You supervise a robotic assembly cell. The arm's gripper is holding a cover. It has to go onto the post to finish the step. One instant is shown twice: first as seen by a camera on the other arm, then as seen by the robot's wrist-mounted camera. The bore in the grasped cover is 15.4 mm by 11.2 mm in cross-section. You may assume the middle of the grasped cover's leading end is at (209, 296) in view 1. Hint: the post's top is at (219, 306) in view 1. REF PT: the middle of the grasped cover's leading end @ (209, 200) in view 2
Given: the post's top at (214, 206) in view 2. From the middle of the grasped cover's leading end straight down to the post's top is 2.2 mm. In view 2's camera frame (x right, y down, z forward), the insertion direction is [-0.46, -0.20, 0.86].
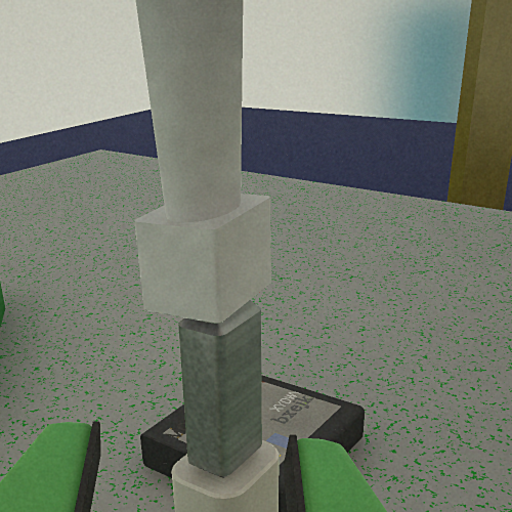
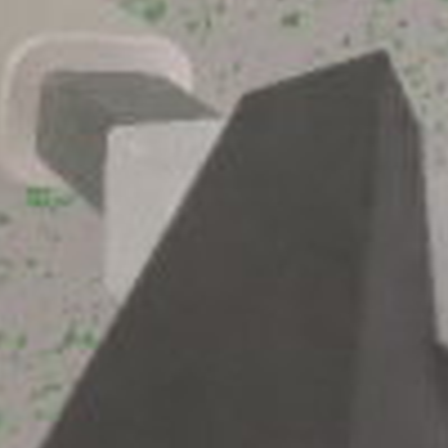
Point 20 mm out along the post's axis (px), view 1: (215, 194)
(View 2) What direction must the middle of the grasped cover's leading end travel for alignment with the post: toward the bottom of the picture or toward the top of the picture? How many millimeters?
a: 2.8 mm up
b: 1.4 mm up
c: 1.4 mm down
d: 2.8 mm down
c
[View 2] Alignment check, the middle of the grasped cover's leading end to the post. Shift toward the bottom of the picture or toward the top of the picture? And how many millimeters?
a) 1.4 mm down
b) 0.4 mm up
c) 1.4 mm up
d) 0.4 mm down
a
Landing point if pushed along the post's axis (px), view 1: (209, 307)
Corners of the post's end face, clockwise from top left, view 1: (188, 313), (222, 292), (250, 299), (217, 320)
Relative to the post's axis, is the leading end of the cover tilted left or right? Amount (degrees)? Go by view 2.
0 degrees
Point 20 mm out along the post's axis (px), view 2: (300, 274)
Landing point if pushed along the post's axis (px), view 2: (200, 193)
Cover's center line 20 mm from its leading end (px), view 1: (202, 182)
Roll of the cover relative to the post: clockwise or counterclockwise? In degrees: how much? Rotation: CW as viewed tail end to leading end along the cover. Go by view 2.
6 degrees counterclockwise
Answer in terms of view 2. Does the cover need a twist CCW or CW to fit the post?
It needs a 6° twist CW.
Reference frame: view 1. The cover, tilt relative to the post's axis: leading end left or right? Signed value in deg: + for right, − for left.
1
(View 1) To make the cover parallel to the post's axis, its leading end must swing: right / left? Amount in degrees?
1 degree left
